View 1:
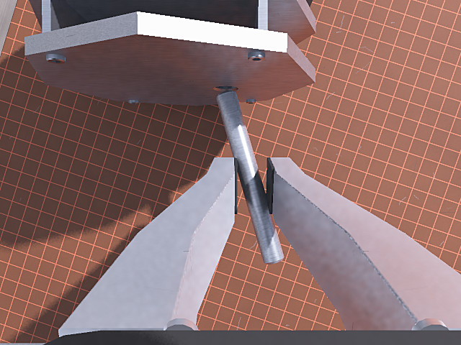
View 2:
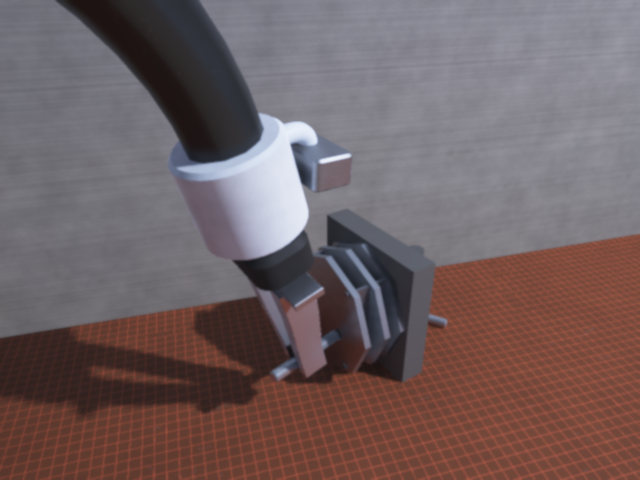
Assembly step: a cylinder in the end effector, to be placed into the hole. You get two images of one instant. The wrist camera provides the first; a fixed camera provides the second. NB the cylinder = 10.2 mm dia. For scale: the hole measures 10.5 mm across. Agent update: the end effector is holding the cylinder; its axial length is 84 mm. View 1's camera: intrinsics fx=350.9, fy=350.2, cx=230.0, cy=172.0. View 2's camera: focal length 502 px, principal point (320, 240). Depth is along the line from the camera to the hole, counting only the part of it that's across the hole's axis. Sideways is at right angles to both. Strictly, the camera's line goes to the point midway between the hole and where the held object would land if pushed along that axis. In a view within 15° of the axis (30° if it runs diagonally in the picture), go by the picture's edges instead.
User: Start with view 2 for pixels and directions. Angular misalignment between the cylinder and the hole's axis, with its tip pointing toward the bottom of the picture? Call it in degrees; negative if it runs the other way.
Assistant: -7
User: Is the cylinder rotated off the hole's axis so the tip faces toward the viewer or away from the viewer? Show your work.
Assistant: If it were straight, the cylinder would be seen about 64° from end-on
It's seen about 48° from end-on
Its tail end leans 64 - 48 = 16° toward the viewer, so its tip points away from the viewer
=> away
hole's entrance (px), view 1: (225, 88)
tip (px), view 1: (225, 93)
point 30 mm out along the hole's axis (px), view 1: (225, 149)
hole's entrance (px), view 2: (337, 333)
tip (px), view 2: (335, 334)
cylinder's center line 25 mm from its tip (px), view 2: (318, 346)
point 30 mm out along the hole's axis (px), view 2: (311, 346)
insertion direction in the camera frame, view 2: [0.83, -0.28, 0.48]
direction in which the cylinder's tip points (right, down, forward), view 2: [0.64, -0.28, 0.71]
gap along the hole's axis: 2.4 mm
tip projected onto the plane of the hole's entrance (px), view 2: (337, 333)
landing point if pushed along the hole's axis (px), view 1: (225, 88)
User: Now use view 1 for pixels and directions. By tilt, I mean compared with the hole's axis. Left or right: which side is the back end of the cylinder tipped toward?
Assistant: Right
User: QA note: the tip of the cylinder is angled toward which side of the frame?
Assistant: Left
